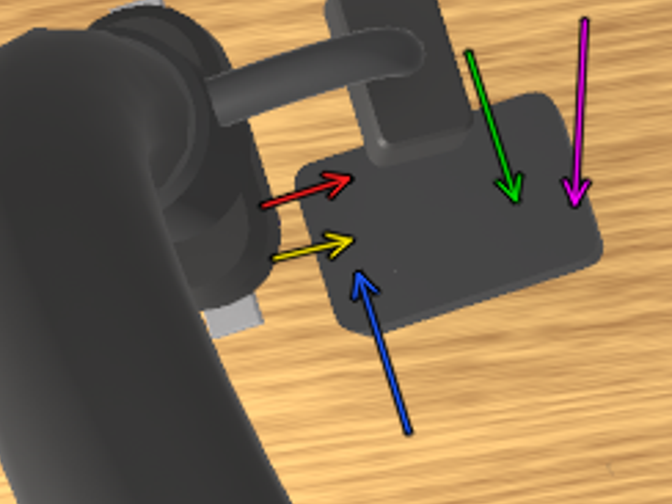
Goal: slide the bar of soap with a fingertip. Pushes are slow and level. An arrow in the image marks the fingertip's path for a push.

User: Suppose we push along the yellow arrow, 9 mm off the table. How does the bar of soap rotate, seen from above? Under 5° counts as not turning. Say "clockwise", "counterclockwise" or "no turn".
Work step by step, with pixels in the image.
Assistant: The push goes from (273, 258) to (350, 240).
In the image, it goes mostly right.
The center of mass is at (451, 216).
The push's line passes through the center of mass.
Pushing right, through the center of mass, slides it with almost no turn.
Answer: no turn
